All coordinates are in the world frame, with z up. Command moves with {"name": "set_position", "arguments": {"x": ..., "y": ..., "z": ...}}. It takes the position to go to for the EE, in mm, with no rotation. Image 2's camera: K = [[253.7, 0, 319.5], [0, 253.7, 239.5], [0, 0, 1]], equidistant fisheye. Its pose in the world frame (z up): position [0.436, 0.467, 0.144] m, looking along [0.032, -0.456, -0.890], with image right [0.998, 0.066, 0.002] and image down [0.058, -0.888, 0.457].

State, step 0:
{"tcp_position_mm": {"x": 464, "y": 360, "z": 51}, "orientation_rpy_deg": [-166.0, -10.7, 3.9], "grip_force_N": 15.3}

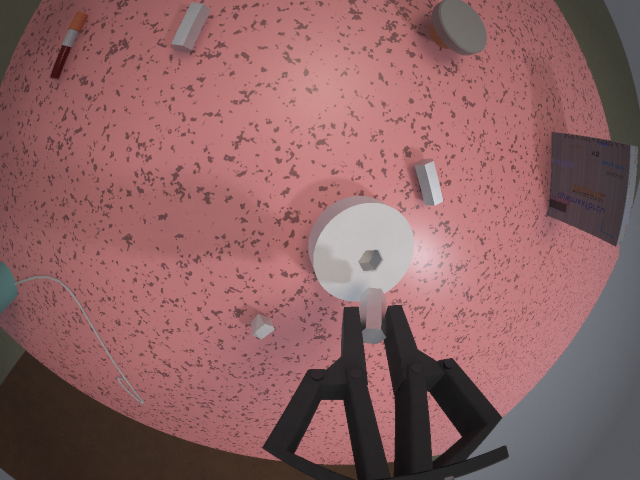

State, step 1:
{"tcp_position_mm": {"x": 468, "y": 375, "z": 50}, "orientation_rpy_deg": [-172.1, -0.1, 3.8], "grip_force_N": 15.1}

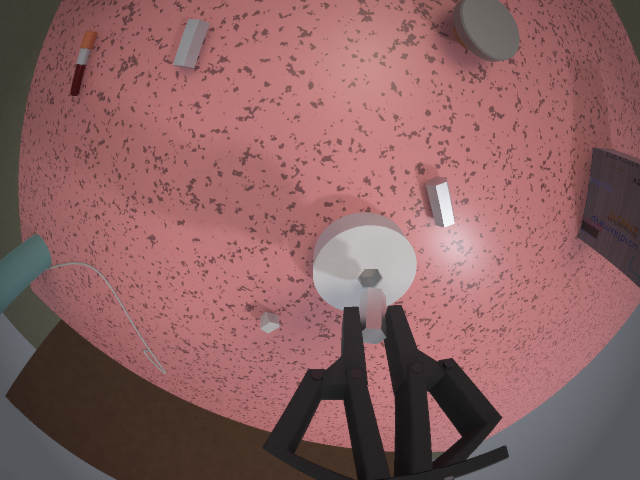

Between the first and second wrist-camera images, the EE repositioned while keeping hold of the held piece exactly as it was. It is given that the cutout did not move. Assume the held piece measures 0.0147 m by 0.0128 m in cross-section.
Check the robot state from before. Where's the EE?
{"x": 468, "y": 375, "z": 50}
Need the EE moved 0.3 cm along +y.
{"name": "set_position", "arguments": {"x": 468, "y": 378, "z": 50}}
